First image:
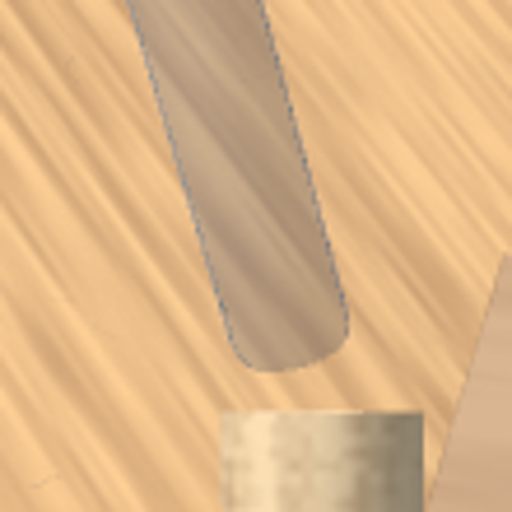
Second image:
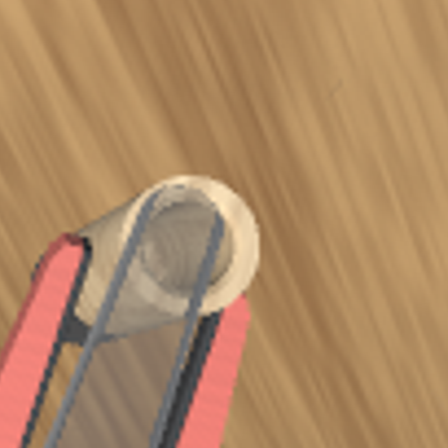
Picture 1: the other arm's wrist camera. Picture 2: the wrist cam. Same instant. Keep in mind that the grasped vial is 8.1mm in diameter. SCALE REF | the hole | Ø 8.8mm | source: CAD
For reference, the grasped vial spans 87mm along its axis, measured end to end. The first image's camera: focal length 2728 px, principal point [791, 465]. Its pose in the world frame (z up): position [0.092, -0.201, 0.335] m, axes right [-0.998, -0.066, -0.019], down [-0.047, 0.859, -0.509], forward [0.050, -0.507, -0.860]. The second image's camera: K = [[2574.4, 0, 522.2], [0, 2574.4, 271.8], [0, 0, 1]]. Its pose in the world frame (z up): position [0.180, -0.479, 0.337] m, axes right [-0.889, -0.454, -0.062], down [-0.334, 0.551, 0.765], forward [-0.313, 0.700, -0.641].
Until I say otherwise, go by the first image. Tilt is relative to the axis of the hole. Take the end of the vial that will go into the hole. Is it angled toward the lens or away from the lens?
Away from the lens
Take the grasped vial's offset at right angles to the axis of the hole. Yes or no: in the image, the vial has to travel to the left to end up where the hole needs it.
No
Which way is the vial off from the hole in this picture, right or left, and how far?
Left, 1.9 mm
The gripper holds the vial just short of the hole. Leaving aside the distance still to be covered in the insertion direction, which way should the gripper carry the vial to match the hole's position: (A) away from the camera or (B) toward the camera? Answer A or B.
B
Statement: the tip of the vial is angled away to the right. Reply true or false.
true
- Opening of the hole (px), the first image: [323, 412]
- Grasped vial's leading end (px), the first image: [294, 344]
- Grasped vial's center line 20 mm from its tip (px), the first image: [215, 72]
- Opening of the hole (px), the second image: [190, 245]
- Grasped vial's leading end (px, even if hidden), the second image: [181, 222]
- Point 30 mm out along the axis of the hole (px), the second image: [257, 216]
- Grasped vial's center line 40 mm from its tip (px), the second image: [119, 398]
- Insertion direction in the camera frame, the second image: [-0.31, 0.07, 0.95]
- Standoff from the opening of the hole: 4.5 mm
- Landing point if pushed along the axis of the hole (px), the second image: [172, 226]
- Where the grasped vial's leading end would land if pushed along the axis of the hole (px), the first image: [294, 411]
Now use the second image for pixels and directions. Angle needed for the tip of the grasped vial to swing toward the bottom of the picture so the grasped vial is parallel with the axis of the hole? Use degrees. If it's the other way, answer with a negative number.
+26
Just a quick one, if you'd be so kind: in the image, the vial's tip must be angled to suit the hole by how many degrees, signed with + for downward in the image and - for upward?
+26°
